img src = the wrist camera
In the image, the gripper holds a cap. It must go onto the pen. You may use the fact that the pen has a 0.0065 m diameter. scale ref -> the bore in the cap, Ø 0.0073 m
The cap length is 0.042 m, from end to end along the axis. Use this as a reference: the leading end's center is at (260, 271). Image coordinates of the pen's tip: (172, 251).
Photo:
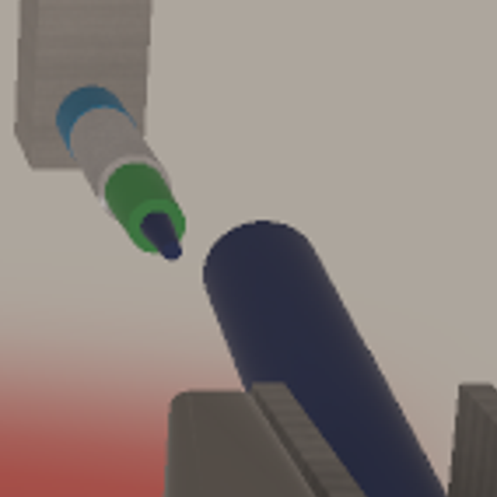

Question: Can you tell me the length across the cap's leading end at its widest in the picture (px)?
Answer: 117 px
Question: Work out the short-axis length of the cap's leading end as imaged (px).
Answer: 102 px
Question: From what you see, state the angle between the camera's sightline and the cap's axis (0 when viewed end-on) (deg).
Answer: 28°
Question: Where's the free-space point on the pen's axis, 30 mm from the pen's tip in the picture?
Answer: (252, 380)
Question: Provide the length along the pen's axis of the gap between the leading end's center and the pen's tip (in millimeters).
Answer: 29.8 mm
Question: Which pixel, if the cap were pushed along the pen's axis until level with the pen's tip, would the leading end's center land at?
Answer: (179, 158)
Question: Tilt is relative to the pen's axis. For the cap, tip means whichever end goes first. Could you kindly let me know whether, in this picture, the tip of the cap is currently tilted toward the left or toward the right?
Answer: The tip is tilted toward the right.
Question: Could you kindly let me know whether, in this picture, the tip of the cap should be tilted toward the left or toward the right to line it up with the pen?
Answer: The tip should be tilted toward the left.
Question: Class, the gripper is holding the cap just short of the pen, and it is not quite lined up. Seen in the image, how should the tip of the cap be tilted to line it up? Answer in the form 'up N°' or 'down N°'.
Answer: down 5°
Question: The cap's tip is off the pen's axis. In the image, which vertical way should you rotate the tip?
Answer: Down
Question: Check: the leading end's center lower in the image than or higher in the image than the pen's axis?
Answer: Higher
